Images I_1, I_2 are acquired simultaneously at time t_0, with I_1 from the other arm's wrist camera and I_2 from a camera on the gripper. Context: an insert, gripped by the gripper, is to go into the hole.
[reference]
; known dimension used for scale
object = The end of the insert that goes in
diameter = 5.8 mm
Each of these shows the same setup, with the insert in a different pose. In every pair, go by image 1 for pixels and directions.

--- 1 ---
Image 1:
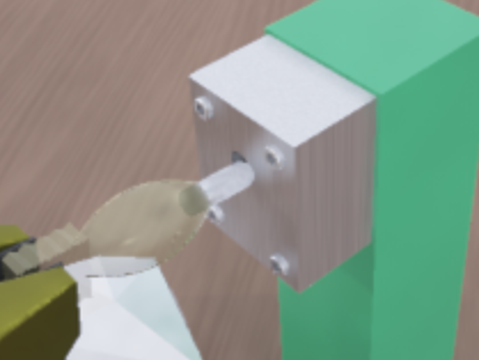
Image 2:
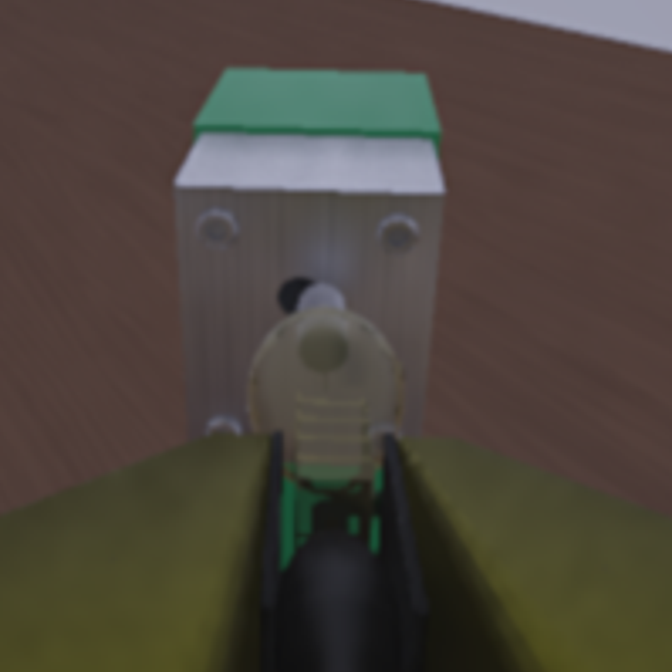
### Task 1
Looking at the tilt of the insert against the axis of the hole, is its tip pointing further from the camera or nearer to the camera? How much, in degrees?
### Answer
7° further
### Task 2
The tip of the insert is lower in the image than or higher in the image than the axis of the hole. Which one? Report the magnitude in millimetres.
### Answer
2.2 mm lower

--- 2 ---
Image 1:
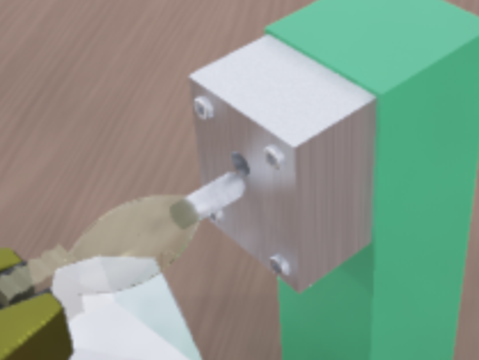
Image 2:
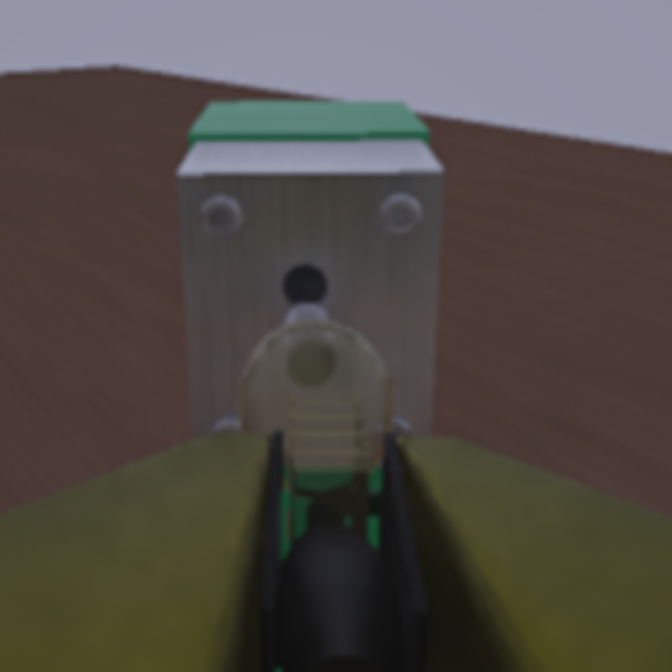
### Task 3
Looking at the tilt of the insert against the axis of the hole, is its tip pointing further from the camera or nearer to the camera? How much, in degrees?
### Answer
3° further
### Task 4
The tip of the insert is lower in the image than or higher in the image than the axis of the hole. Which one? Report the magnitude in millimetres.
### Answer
3.2 mm lower

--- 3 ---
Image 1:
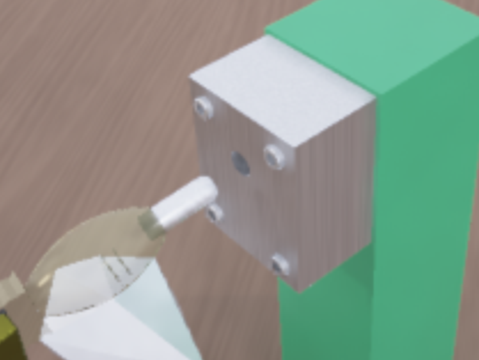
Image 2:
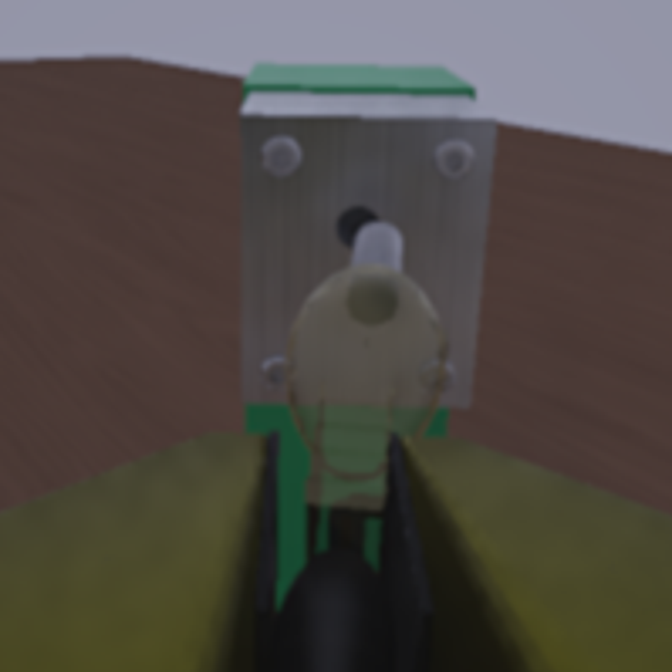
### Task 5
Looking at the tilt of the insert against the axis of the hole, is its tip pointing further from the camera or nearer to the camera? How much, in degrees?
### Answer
12° nearer
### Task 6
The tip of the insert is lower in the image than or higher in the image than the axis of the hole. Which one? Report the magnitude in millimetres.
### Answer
0.7 mm lower

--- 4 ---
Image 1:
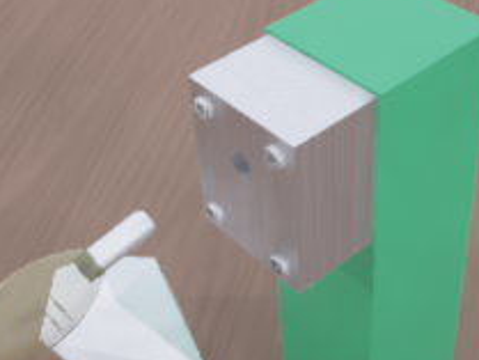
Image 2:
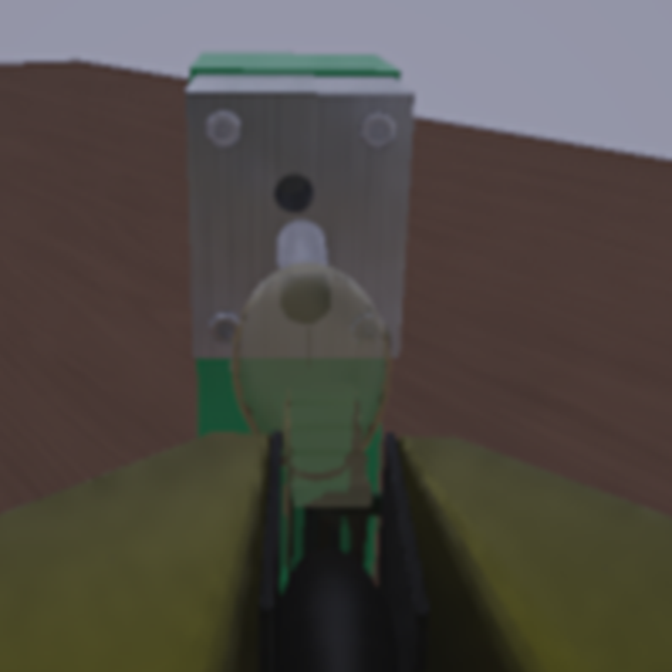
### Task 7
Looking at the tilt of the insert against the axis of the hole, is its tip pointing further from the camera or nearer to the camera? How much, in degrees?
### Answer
8° nearer
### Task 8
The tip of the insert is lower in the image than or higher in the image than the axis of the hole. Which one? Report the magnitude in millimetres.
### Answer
0.1 mm lower
